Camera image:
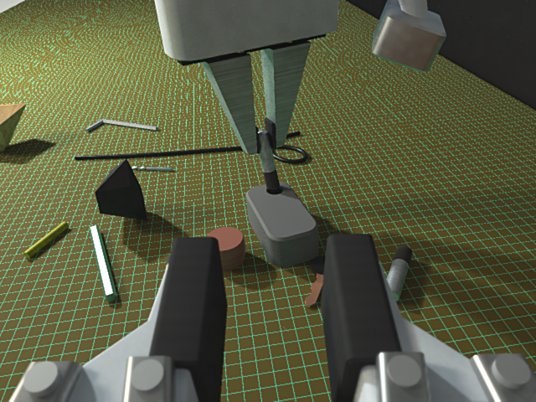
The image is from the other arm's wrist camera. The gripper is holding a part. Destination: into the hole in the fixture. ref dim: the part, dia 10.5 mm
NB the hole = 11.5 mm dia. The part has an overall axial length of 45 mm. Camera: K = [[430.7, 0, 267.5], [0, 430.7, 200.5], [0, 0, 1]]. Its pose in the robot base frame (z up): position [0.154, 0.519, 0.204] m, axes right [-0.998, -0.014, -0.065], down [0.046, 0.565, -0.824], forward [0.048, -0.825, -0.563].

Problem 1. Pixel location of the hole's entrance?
(275, 189)
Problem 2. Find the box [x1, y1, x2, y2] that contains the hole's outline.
[267, 185, 282, 193]
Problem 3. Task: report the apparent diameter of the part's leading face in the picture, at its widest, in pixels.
13
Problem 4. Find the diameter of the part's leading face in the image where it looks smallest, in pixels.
5
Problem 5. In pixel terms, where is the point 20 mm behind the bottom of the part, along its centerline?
(267, 163)
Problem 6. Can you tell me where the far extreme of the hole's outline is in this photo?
(274, 185)
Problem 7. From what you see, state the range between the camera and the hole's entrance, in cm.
33.1 cm
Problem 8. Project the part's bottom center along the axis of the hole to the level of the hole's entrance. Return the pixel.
(273, 187)
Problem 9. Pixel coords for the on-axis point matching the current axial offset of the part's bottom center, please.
(275, 188)
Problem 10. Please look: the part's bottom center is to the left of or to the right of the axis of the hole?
left
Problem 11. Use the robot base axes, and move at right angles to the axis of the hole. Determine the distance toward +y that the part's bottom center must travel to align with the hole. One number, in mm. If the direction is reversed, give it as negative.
+2.8
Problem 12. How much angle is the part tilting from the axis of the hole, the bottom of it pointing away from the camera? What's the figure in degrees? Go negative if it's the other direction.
-8
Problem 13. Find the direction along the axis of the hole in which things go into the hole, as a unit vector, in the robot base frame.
[0.00, 0.00, -1.00]
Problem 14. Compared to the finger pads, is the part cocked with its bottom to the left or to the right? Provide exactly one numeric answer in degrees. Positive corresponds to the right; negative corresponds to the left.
+4
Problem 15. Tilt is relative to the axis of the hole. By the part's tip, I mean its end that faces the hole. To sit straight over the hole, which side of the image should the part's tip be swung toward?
Left
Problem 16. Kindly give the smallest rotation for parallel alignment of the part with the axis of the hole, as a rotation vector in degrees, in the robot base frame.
[-8, -9, 0]
